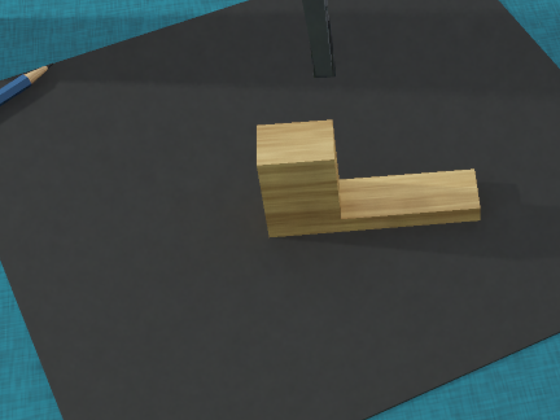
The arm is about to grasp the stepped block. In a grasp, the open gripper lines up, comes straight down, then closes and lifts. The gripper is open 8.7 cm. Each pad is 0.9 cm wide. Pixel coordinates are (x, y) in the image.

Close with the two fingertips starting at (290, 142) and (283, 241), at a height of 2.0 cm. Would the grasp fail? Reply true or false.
false
